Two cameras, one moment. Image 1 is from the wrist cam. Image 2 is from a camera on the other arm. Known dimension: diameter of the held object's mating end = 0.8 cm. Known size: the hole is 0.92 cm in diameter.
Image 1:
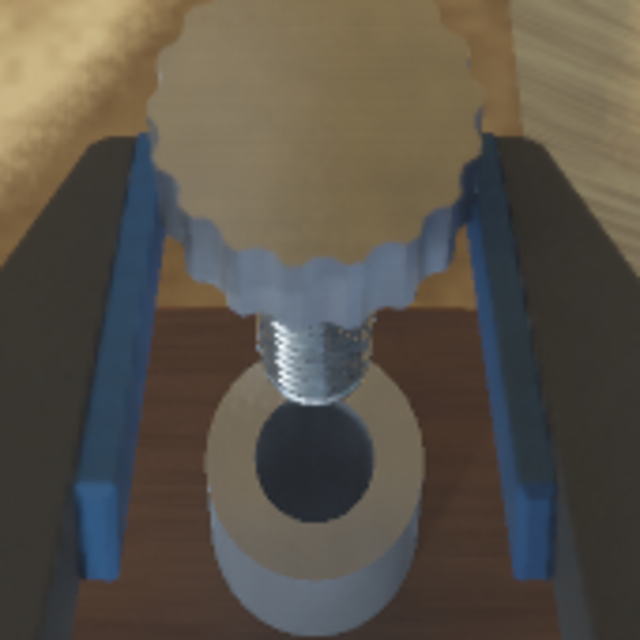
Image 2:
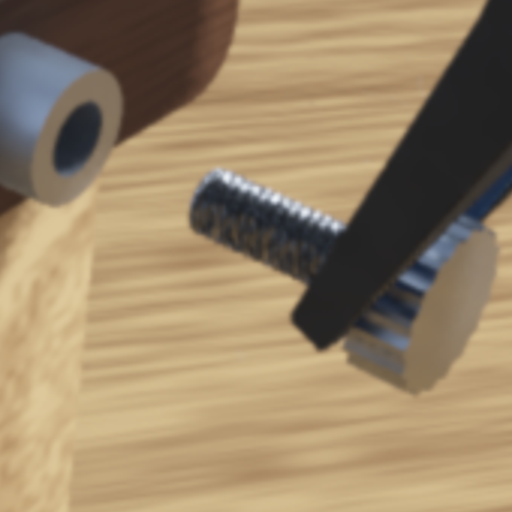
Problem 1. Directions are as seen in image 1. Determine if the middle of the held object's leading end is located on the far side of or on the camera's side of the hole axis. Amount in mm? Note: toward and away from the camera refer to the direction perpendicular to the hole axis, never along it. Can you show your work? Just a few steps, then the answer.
Image 1: tip at [316, 348], hole at [314, 456]
Image 2: tip at [207, 199], hole at [77, 139]
Let g be the gap along the axis, d the offset away from image 1's camera, and s the offset to the right in image 1
s ≈ 0.1 mm
In image 1 it looks 6.4 mm out along the axis: 0.35 g + 0.94 d = 6.4
In image 2 it looks 15.7 mm out along the axis: 0.87 g + 0.29 d - 0.41 s = 15.7
Solving: g = 18.1 mm, d = 0.1 mm
=> 0.1 mm to the far side
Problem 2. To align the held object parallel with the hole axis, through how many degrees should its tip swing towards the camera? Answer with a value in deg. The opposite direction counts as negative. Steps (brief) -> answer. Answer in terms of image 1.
If it were straight, the held object would be seen about 24° from end-on
It's seen about 24° from end-on
Its rear end leans 24 - 24 = 0°
=> 0
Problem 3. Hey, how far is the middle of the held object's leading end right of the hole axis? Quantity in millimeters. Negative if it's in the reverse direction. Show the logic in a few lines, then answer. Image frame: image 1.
Tip at [316, 348], hole at [314, 456]
Gap along the axis ≈ 18.1 mm
Pushed straight in, it lands at [316, 455]
Its miss has a component of 1.4 px right
Scale that way ≈ 13.1 px/mm
Offset = 1.4 / 13.1 = 0.1 mm
=> 0.1
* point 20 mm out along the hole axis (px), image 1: [314, 336]
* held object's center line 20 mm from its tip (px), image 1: [315, 201]
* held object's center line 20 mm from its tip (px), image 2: [361, 270]
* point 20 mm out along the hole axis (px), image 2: [221, 205]
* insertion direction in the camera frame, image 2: [-0.80, -0.42, 0.43]
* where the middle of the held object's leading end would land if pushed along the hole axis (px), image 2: [77, 139]
